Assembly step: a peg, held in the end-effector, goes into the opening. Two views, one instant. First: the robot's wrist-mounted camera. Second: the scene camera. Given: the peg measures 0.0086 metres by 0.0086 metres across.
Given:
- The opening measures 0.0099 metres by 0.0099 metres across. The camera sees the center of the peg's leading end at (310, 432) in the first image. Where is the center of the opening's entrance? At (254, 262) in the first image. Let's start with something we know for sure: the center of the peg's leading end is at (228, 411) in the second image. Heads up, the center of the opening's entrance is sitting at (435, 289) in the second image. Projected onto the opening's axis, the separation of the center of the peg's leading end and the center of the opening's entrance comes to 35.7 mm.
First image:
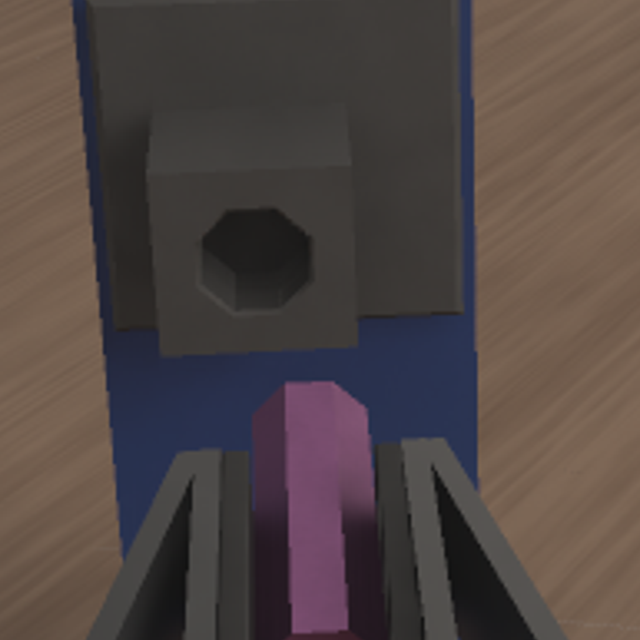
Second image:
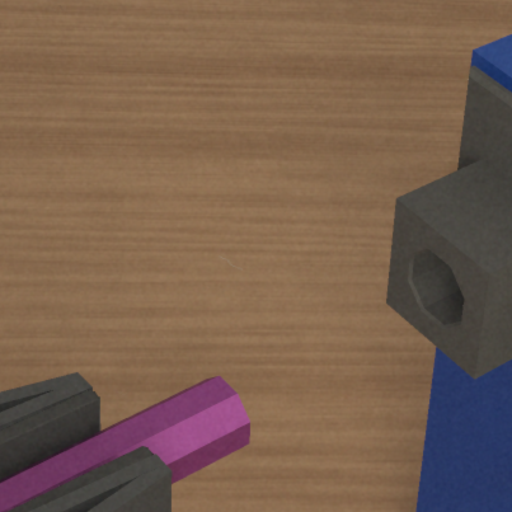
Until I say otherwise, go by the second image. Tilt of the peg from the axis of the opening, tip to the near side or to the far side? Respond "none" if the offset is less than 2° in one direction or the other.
none
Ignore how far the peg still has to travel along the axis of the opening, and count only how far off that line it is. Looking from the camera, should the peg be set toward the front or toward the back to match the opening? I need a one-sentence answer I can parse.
It should be set toward the back.
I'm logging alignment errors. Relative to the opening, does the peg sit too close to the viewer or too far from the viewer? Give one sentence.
It sits too close to the viewer.
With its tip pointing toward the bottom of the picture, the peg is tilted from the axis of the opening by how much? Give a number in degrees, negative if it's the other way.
0
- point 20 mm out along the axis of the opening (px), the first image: (255, 365)
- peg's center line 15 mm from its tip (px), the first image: (315, 536)
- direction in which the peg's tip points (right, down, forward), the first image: [-0.09, -0.43, 0.90]
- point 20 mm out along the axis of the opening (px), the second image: (312, 350)
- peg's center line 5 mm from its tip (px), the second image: (192, 429)
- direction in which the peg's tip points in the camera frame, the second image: [0.75, -0.37, 0.55]
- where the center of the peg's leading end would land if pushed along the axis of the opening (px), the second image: (459, 294)
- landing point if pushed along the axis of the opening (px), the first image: (301, 237)
